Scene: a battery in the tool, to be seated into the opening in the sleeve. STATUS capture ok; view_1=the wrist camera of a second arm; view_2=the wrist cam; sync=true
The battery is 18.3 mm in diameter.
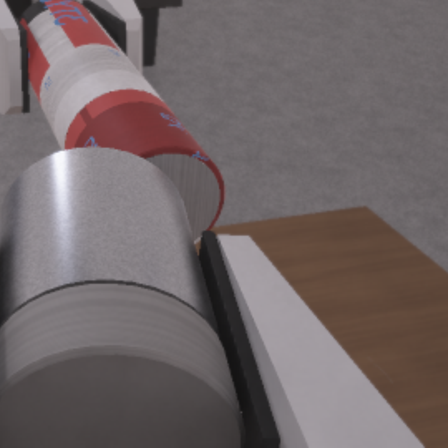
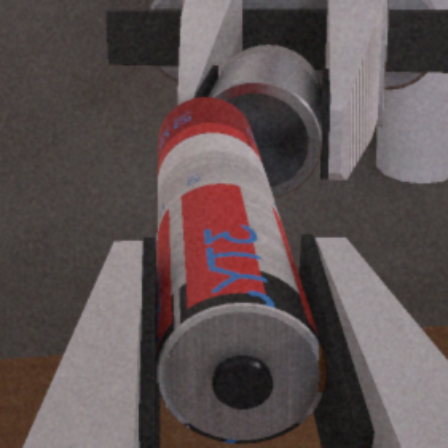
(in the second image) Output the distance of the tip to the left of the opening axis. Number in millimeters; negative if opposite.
9.4
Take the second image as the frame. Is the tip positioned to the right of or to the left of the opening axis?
left
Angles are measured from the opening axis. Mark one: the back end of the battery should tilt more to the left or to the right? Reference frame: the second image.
left
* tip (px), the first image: [162, 206]
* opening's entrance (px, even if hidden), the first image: [91, 223]
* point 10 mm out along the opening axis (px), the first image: [87, 179]
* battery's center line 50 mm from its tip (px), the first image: [71, 62]
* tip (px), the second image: [205, 140]
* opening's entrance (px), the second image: [256, 141]
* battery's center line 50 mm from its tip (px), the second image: [228, 294]
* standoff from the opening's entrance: 3.0 mm
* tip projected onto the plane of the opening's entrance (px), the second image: [207, 135]
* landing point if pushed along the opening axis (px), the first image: [165, 220]
